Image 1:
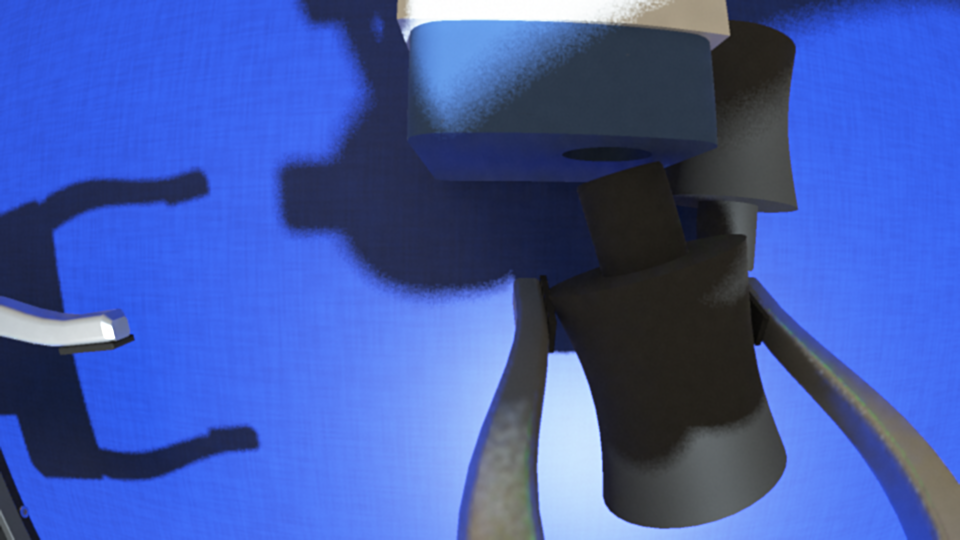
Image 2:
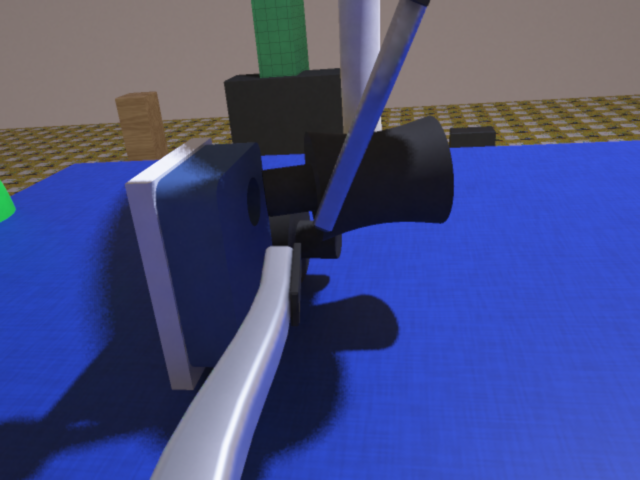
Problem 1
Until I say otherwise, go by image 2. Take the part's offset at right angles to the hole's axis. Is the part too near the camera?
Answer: No

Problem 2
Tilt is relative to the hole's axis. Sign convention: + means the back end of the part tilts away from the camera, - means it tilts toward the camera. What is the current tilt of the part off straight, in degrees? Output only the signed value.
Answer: +16

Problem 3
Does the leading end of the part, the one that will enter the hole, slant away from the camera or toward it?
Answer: toward

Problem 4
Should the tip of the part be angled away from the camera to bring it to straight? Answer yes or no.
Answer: yes

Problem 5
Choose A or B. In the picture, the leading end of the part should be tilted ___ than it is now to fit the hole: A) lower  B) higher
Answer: B

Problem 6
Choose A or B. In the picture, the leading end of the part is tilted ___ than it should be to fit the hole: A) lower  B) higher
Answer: A

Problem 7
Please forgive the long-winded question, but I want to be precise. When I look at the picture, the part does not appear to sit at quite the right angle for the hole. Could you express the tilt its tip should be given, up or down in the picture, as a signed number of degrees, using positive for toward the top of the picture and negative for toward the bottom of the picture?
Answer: +6°

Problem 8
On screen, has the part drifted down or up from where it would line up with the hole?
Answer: Up

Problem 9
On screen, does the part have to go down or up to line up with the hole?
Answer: Down

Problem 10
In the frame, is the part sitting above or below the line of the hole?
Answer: Above
